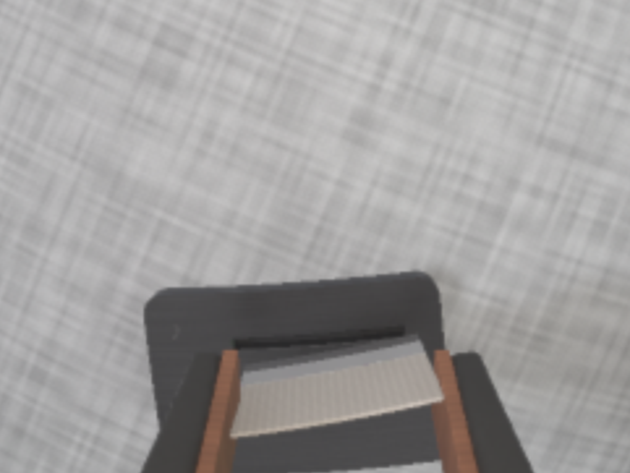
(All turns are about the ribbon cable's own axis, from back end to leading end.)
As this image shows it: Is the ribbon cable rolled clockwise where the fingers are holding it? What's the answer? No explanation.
no
